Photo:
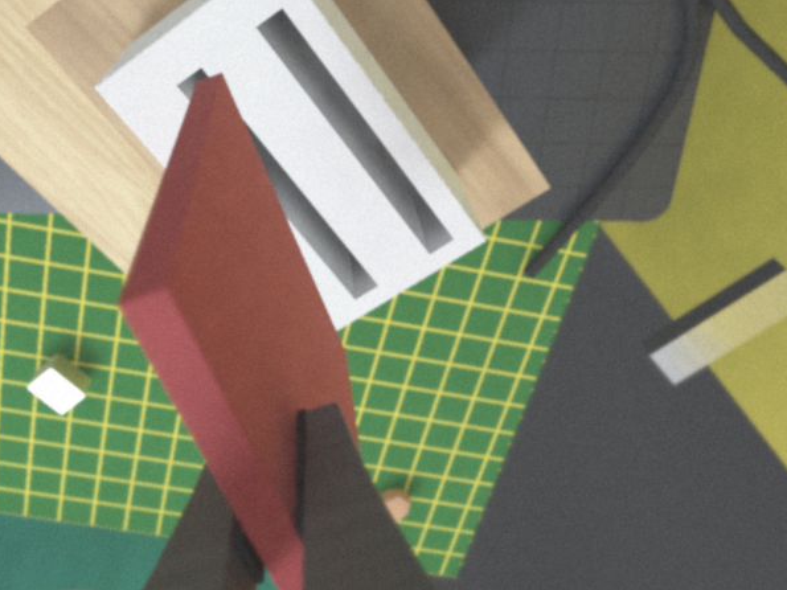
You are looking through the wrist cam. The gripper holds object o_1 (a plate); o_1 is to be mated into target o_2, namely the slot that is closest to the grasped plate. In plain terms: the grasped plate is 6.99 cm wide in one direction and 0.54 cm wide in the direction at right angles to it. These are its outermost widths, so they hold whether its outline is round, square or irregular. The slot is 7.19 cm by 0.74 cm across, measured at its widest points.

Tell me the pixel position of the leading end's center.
(276, 226)
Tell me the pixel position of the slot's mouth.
(283, 191)
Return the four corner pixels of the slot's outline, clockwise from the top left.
(176, 85), (201, 67), (378, 285), (355, 300)
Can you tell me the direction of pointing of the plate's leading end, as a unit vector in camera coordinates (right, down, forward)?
[-0.05, -0.36, 0.93]
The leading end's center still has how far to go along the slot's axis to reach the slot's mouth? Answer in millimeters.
25 mm
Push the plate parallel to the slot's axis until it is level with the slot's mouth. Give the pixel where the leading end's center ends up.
(280, 177)
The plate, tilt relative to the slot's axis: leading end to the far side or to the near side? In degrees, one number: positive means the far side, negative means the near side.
+2
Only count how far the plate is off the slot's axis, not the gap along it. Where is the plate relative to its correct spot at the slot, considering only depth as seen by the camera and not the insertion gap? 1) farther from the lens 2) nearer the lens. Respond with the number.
2
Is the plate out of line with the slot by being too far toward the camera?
Yes
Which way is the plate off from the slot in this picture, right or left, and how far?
Left, 1 mm
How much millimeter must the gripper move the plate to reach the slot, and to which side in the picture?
1 mm to the right
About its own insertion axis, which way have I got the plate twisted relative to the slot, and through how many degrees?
Clockwise, through 15 degrees.
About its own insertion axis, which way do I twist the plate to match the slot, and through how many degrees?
Counterclockwise, through 15 degrees.
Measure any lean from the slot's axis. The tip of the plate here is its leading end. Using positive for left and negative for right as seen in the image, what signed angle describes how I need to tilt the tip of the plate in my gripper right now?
-2°
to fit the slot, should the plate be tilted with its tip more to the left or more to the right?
right
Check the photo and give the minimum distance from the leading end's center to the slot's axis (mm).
4
